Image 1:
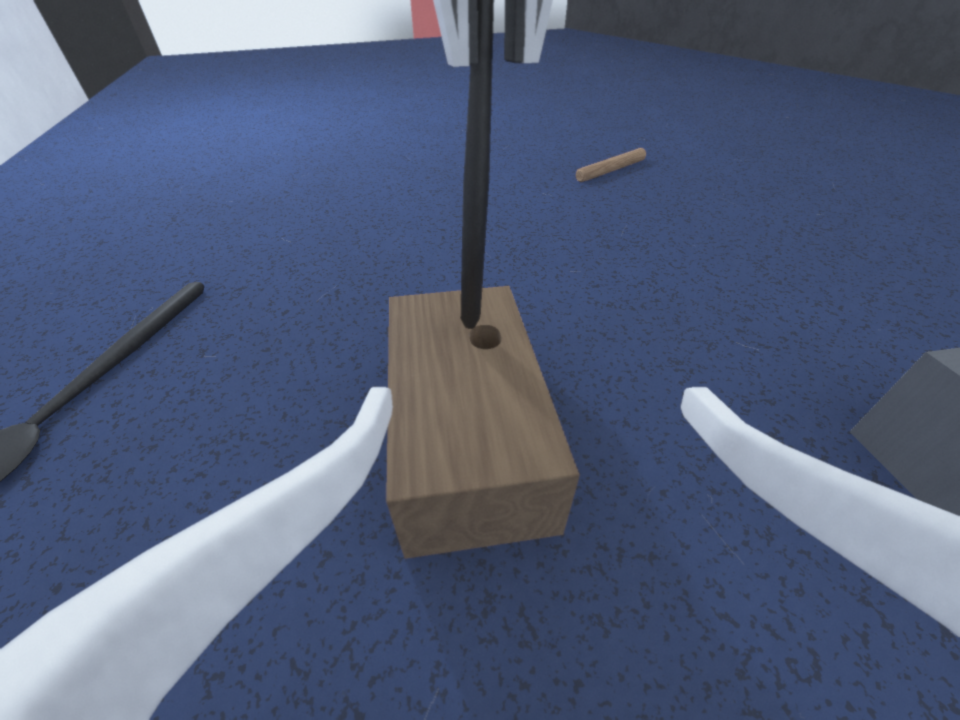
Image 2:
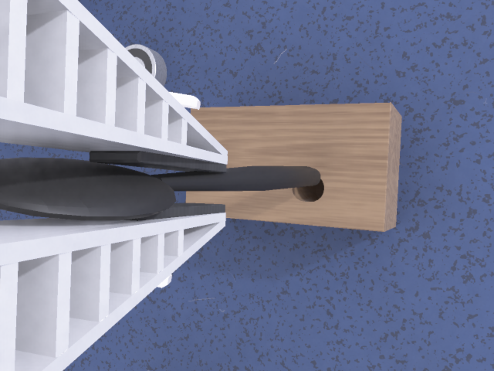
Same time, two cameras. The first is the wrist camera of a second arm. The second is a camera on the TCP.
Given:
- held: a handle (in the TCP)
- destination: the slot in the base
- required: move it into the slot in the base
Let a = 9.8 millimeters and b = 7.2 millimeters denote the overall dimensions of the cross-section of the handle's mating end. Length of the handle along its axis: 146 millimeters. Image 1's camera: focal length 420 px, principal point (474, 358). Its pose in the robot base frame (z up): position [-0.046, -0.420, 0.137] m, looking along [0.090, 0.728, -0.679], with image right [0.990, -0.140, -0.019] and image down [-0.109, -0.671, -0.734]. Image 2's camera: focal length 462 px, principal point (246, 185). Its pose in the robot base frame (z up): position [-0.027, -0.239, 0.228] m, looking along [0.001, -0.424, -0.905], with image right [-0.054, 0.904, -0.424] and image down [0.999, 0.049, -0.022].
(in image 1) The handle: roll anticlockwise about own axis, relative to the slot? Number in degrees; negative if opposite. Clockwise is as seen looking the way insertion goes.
-17
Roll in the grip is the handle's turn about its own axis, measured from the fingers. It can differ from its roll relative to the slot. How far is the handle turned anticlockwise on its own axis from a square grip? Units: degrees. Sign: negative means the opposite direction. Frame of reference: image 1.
-18
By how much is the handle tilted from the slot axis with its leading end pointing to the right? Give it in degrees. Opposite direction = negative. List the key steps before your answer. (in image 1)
Leading end at (470, 324)
50 mm back along its center line: (476, 189)
If it were straight, that would be at (465, 188)
The difference has a component of 10.3 px to the right
At about 3.44 px/mm, that's 10.3 / 3.44 = 3.0 mm
Its back end leans asin(3.0 / 50) = 3° that way, so its leading end points to the left
Answer: -3
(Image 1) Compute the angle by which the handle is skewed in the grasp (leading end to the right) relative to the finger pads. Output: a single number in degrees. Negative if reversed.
-3
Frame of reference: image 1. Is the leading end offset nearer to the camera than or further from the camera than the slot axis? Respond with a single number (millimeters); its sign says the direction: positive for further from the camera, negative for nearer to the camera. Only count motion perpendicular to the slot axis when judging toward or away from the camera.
2.4
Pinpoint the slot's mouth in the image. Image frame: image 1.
(485, 336)
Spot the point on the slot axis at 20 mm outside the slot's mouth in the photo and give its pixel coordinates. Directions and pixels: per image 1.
(485, 291)
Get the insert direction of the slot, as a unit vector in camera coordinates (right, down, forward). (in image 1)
[0.02, 0.73, 0.68]
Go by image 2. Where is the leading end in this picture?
(312, 175)
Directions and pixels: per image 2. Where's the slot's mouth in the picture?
(307, 187)
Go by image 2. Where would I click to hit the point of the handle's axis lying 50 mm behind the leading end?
(262, 178)
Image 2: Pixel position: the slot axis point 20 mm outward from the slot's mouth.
(292, 187)
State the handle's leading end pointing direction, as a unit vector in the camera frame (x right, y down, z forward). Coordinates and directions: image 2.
[0.45, -0.03, 0.89]
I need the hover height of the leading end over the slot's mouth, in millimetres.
4.2 mm
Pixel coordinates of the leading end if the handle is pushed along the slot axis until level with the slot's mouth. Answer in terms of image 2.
(315, 176)
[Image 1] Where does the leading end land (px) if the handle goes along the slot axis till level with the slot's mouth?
(470, 332)
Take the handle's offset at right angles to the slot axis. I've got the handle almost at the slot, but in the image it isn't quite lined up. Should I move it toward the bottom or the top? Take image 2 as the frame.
bottom
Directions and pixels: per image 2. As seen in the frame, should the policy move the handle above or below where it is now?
Below
